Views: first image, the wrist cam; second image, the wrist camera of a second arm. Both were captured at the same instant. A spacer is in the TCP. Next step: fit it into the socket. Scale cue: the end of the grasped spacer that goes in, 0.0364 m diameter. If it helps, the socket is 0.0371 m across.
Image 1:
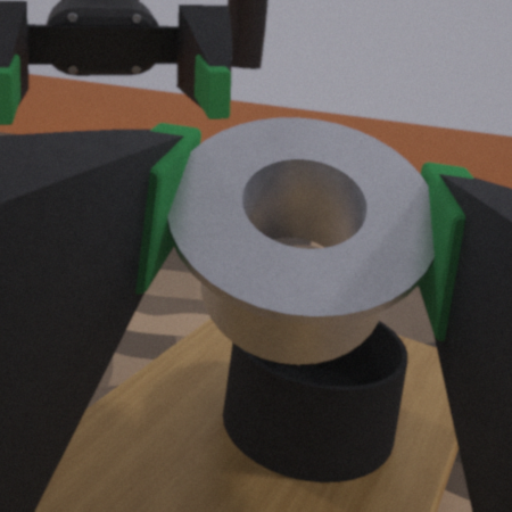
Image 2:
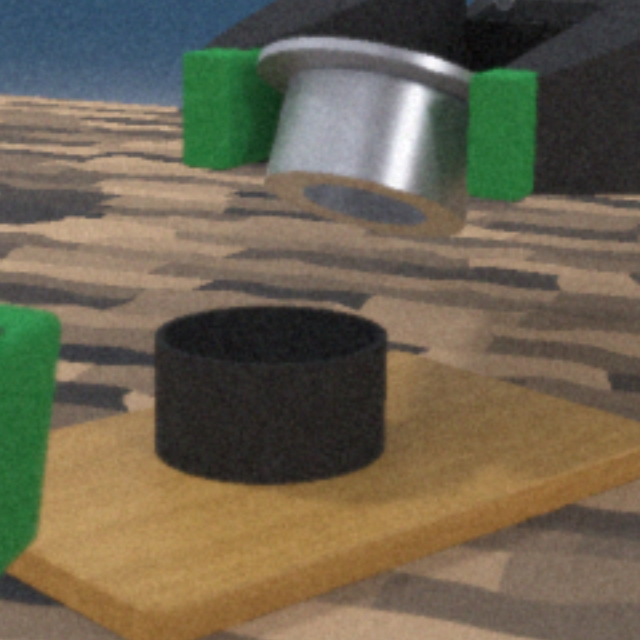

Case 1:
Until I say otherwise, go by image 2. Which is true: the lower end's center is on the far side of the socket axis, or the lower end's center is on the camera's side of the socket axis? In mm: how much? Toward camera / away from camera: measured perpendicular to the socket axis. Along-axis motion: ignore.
Far side, 12.2 mm
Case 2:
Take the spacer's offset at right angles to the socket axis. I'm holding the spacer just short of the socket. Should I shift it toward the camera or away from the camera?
I should shift it toward the camera.
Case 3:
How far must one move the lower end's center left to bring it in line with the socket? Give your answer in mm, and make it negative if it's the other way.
15.8
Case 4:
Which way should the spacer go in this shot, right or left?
It should go left.
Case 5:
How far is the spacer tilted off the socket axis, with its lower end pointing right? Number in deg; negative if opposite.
-12
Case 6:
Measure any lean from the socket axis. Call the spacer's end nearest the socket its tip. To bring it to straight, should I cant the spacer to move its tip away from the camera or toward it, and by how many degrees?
Tip away from the camera, 24°
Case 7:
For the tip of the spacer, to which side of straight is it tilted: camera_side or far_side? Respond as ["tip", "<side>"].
["tip", "camera_side"]
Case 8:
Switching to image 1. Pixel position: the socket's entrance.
(320, 338)
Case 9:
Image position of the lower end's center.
(293, 280)
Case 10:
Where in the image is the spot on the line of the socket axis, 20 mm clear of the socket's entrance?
(333, 254)
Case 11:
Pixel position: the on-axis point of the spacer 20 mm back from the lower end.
(303, 207)
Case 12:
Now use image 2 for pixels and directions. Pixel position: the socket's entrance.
(271, 333)
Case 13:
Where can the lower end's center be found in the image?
(364, 205)
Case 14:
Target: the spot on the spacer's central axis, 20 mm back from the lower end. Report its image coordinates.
(389, 100)
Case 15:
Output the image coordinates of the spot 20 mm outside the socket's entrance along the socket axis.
(272, 219)
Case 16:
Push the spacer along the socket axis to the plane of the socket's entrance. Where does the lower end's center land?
(362, 316)
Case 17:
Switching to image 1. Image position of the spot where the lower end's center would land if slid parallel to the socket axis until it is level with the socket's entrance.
(279, 376)
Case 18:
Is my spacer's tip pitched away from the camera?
Yes.
